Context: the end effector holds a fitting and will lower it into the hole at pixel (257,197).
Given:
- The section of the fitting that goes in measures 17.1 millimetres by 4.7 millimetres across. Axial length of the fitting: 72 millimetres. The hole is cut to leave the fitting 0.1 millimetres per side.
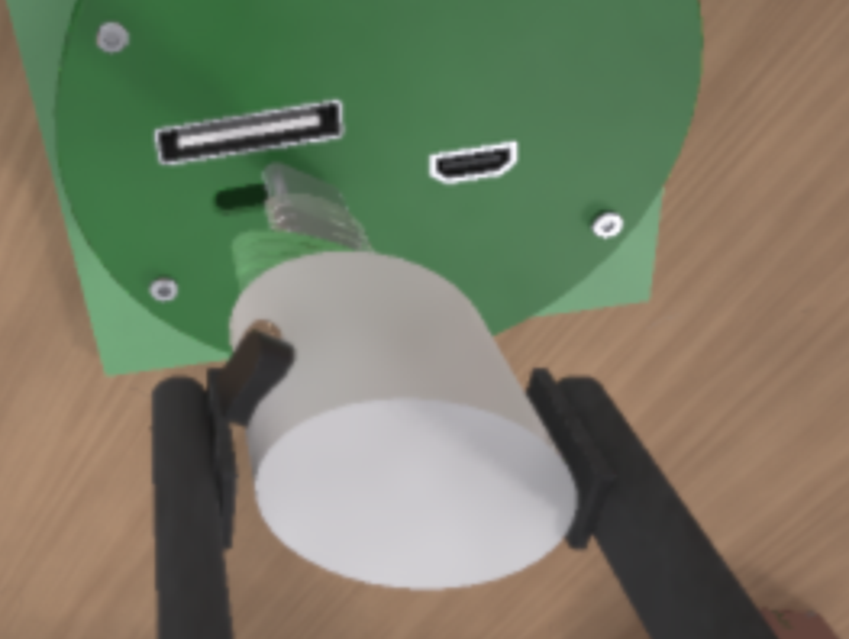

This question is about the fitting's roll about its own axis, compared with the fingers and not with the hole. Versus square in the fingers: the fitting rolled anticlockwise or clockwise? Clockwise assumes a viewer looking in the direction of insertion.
Clockwise
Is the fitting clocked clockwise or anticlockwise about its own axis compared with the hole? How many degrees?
36 degrees clockwise
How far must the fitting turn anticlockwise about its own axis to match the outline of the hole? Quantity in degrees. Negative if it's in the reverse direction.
36
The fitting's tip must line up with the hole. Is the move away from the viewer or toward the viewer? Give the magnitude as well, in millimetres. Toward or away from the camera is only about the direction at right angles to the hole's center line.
1 mm away
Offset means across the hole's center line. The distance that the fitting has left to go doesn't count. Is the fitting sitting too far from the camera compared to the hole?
No
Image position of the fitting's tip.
[301, 183]
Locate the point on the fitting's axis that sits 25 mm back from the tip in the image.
[329, 260]
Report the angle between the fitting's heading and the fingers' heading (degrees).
0
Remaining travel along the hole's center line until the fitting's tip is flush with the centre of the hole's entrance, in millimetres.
2 mm
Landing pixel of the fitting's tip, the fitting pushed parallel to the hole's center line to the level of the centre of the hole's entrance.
[300, 178]
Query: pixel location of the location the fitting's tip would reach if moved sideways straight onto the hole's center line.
[258, 201]
